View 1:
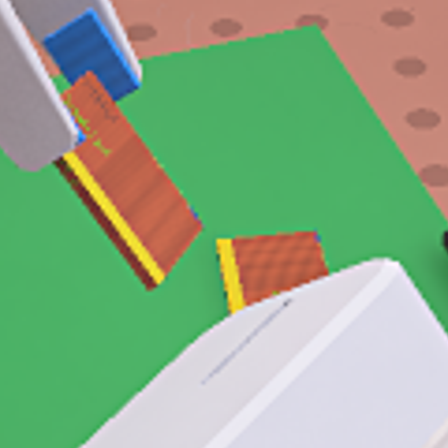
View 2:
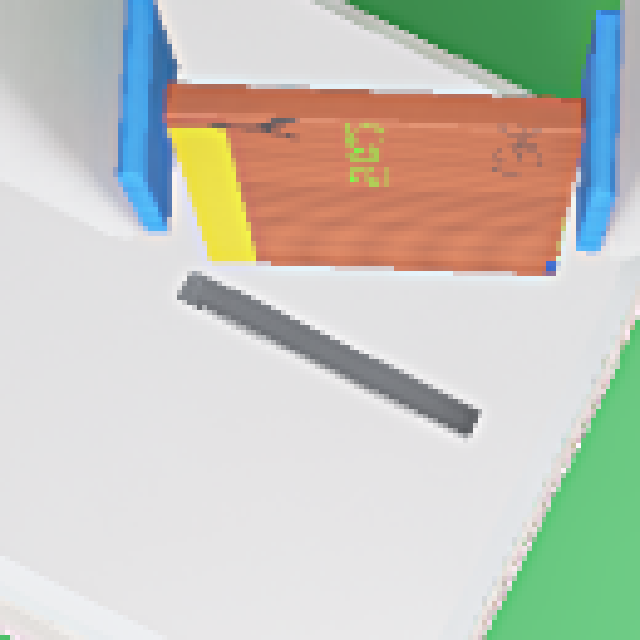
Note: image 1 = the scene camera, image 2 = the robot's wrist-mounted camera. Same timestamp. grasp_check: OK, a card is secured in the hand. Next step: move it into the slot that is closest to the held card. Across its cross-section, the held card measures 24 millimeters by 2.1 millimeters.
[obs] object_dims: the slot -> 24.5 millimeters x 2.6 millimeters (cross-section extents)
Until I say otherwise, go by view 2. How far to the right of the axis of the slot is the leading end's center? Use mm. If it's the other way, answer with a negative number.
+4.0
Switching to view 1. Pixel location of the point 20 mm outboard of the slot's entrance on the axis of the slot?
(175, 240)
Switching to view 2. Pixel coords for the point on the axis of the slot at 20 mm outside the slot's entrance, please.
(324, 292)
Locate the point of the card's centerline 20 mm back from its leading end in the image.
(378, 169)
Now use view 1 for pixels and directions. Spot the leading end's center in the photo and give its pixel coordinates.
(177, 258)
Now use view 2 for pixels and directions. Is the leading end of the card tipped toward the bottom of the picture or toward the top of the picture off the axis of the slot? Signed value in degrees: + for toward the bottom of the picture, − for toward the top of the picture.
+1
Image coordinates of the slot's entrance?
(328, 354)
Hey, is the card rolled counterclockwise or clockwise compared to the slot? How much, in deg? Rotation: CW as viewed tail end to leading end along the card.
24° counterclockwise
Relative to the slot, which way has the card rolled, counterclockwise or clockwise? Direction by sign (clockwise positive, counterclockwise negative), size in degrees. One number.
-24
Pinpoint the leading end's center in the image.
(383, 255)
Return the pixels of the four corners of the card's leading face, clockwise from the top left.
(211, 233), (556, 247), (555, 276), (209, 262)
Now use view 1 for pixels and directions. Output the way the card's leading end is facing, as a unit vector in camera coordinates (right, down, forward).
[0.59, 0.78, 0.18]
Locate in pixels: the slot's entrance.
(246, 341)
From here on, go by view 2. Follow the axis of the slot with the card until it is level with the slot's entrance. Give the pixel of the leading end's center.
(382, 309)
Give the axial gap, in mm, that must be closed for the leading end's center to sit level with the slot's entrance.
16.7 mm
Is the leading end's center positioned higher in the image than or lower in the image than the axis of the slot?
higher
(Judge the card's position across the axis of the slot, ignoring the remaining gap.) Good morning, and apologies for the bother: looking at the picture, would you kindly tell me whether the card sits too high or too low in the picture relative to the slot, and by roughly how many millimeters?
Too high, by 3.5 mm
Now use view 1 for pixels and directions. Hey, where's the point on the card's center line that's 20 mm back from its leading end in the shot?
(104, 158)
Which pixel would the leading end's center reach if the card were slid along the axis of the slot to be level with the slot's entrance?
(235, 340)
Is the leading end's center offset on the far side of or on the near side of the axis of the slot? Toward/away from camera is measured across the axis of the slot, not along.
far side
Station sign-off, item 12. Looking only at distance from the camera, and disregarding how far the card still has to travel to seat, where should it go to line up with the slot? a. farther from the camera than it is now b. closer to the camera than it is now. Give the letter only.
b
